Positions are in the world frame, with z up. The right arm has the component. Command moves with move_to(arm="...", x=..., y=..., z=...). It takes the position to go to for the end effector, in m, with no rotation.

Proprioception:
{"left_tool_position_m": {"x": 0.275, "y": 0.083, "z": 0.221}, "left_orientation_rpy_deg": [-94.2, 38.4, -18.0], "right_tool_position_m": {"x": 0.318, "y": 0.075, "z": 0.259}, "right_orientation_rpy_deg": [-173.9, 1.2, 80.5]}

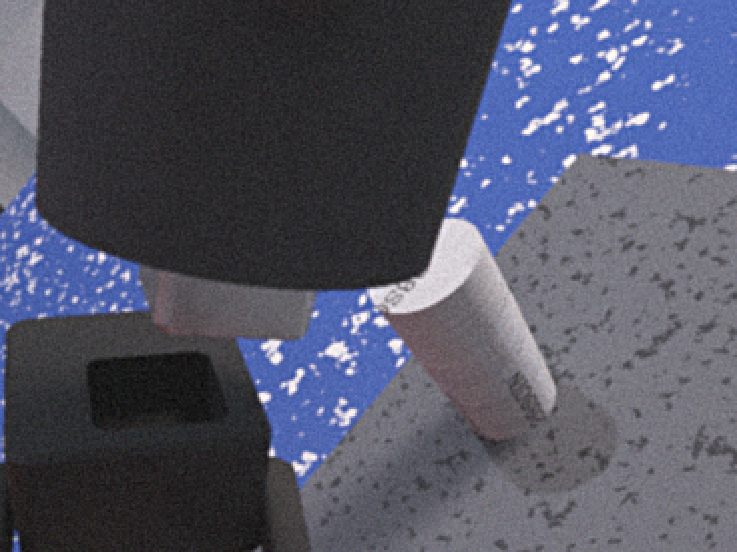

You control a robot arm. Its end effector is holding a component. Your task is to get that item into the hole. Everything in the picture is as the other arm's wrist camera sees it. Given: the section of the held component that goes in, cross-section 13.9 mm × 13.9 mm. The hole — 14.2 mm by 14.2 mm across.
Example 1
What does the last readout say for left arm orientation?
[-94.2, 38.4, -18.0]
